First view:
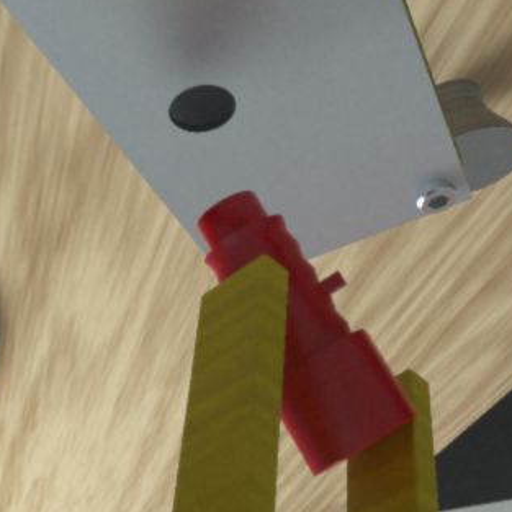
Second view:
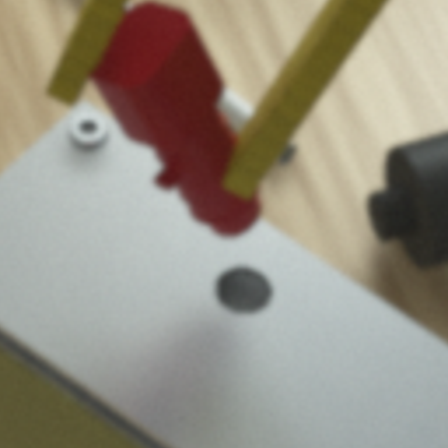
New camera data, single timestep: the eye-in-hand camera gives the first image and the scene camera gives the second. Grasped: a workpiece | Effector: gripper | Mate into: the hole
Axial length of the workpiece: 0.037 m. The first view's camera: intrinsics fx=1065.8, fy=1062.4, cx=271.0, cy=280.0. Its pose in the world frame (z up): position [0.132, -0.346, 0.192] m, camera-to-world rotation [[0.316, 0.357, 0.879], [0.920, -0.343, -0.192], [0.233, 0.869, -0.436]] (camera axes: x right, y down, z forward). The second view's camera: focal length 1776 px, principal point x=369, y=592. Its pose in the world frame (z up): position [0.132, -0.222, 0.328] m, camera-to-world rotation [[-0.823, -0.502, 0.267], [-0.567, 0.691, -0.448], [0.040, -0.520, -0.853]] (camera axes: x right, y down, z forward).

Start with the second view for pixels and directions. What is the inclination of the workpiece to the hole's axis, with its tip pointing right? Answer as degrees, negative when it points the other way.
27
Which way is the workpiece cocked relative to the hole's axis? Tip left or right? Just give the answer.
Right
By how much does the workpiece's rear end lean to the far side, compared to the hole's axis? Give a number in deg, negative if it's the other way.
1
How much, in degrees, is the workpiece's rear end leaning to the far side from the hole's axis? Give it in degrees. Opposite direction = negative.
1
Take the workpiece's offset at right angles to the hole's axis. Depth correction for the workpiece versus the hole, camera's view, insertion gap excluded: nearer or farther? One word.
nearer
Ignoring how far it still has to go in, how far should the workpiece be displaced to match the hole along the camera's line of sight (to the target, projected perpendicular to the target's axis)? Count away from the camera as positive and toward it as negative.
-2.5 mm
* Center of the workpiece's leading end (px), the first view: x=225, y=208
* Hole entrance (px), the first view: x=202, y=109
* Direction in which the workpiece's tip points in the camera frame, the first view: [-0.50, -0.84, 0.21]
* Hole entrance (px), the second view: x=243, y=290
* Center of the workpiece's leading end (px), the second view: x=236, y=216
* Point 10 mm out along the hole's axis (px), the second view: x=249, y=252
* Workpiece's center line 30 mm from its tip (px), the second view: x=157, y=79
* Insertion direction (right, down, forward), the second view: [-0.15, 0.45, 0.88]
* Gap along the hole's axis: 15.2 mm
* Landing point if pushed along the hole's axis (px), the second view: x=228, y=275
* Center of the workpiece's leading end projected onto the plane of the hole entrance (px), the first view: x=207, y=126
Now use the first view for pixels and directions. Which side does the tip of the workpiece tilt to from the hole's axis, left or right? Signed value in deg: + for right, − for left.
-18
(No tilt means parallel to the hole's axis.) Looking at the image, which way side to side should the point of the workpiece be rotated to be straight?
Right
